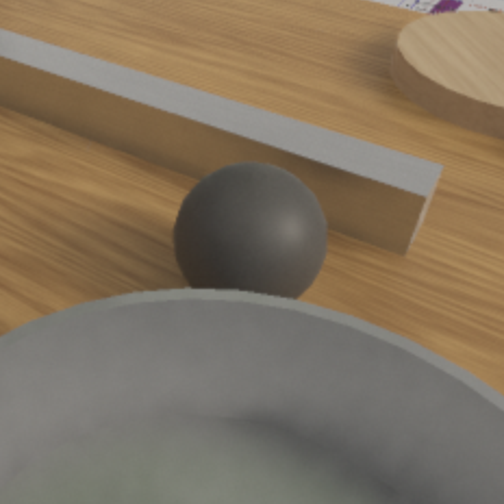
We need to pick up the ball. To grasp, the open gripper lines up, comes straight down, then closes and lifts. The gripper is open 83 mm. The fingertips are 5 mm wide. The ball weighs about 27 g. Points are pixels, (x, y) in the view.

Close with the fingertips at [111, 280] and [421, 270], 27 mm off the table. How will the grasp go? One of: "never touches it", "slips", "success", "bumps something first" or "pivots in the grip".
slips
